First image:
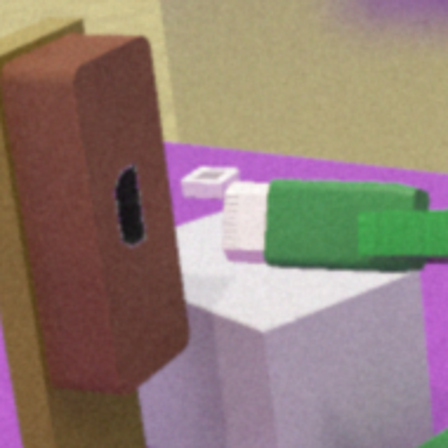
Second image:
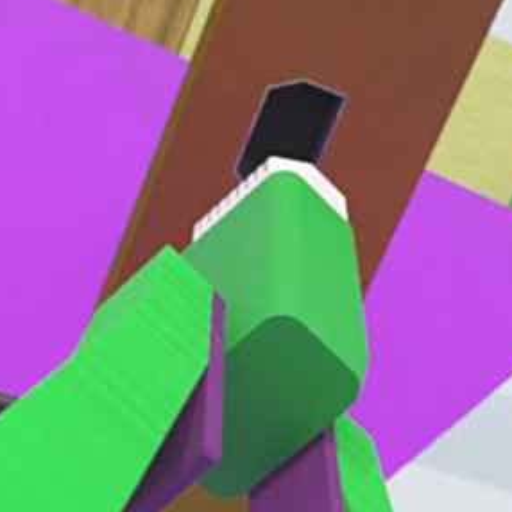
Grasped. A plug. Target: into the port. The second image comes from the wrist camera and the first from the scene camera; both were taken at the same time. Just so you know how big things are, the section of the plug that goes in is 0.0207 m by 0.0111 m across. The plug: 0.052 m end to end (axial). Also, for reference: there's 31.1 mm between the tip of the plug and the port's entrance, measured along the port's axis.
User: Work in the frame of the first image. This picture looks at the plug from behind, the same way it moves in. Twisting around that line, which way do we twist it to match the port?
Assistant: Counterclockwise.
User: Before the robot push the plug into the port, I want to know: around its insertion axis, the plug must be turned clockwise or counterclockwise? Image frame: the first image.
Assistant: Counterclockwise
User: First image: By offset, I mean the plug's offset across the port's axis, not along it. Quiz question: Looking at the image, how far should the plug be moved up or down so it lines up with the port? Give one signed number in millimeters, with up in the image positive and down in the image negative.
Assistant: +2 mm
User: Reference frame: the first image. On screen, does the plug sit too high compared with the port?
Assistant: No
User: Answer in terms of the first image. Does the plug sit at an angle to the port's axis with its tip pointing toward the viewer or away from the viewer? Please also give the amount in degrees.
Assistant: 4° toward
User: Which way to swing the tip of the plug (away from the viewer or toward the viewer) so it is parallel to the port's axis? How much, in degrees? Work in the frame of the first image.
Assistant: 4° away
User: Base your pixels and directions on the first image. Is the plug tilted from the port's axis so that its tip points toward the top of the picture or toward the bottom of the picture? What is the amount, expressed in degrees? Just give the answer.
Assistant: 1° down
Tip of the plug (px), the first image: (231, 222)
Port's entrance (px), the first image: (129, 208)
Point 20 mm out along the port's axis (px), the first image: (195, 212)
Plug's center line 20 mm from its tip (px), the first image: (302, 225)
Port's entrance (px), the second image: (285, 143)
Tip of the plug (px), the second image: (261, 218)
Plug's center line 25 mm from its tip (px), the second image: (258, 295)
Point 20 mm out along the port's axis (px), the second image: (277, 183)
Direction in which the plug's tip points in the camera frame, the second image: [0.02, -0.35, 0.94]
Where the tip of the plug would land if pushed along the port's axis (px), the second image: (276, 151)
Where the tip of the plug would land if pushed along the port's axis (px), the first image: (128, 215)
